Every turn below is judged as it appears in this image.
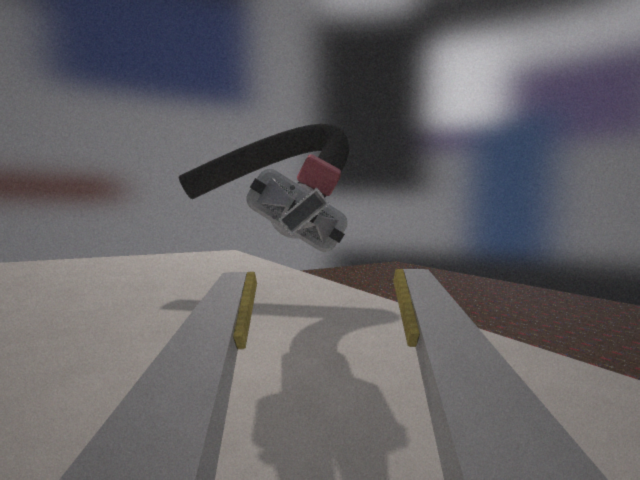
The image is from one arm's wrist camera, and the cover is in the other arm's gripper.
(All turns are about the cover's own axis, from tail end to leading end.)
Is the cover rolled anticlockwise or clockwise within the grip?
clockwise

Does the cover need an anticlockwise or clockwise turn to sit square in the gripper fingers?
anticlockwise
